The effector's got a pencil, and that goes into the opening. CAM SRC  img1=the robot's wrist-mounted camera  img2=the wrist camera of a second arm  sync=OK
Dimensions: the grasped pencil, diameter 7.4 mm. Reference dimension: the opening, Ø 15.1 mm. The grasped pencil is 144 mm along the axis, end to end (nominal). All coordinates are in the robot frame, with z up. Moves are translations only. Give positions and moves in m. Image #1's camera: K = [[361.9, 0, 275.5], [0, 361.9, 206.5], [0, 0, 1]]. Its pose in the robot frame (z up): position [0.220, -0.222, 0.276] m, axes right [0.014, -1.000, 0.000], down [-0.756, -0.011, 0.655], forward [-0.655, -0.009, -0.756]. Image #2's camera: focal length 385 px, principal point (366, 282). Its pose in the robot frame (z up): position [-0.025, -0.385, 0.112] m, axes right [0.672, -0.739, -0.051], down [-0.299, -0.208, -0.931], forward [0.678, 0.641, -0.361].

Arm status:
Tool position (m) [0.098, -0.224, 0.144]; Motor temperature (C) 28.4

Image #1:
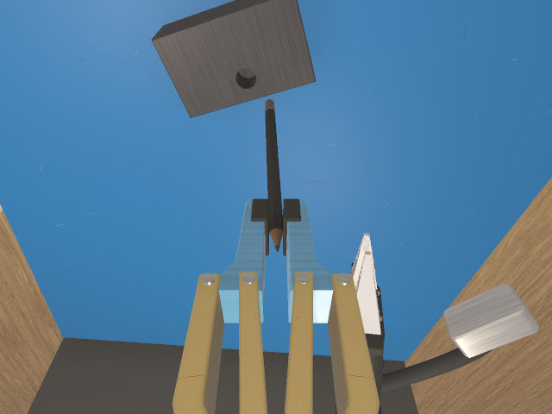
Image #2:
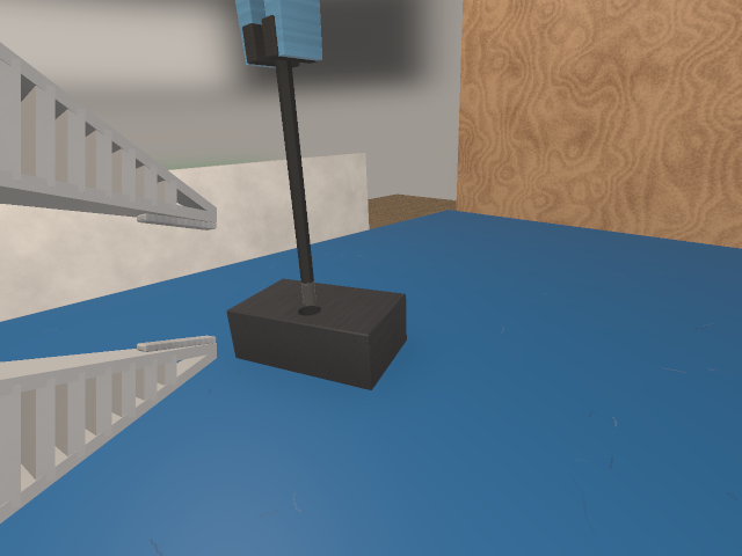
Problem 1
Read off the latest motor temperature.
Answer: 28.4 C

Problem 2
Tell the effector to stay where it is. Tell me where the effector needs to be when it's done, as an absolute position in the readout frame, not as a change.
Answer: [0.098, -0.224, 0.144]

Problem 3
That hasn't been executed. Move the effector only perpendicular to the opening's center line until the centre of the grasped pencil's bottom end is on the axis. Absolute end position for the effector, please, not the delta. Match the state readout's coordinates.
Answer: [0.111, -0.206, 0.144]
